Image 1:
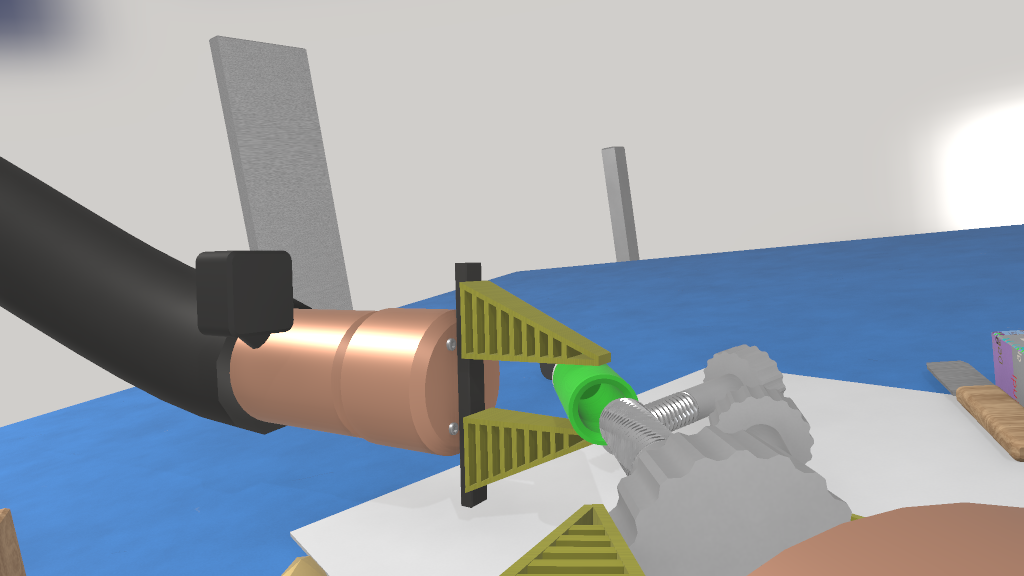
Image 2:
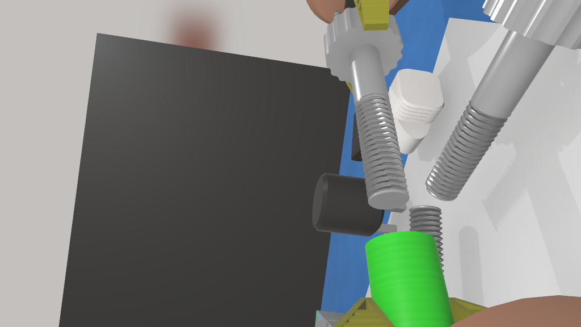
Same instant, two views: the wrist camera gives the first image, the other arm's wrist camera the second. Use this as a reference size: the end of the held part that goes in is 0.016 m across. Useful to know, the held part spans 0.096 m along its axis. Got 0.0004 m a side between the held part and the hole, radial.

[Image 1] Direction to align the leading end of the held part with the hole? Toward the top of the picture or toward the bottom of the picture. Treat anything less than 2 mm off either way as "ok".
ok
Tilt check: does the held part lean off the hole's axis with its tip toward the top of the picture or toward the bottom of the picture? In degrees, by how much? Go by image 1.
0°
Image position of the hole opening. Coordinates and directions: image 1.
(604, 409)
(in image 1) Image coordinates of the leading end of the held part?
(624, 422)
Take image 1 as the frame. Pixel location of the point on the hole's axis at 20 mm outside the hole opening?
(615, 424)
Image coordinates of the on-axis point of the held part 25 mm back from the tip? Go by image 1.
(642, 445)
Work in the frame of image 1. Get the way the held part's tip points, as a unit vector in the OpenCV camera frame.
[-0.02, -0.03, 1.00]
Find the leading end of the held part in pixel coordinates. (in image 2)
(388, 201)
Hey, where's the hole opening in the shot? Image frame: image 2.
(399, 244)
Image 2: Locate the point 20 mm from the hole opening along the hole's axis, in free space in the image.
(390, 193)
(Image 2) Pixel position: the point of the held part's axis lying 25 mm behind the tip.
(379, 147)
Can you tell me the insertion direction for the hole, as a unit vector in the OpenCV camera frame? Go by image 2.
[0.00, 0.83, -0.56]
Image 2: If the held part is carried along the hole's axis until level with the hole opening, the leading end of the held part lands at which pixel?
(396, 247)
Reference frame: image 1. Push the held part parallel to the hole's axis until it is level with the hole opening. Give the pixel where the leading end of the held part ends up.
(613, 409)
